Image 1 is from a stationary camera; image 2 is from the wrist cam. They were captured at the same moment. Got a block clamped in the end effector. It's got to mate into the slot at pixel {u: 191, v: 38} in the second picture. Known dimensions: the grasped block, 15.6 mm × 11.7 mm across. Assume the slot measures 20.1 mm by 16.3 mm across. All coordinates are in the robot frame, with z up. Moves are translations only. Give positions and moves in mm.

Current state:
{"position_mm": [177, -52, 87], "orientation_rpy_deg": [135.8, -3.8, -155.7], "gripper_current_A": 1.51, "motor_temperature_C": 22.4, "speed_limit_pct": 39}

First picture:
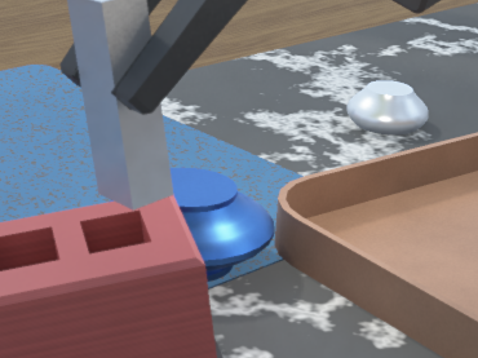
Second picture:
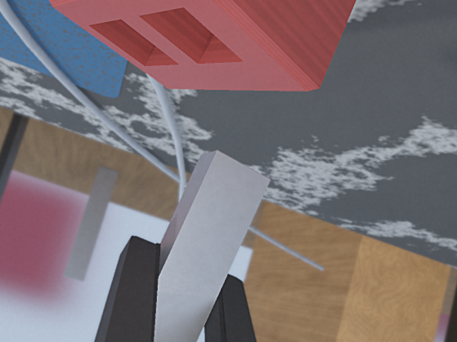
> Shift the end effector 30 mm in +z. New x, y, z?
[177, -52, 117]
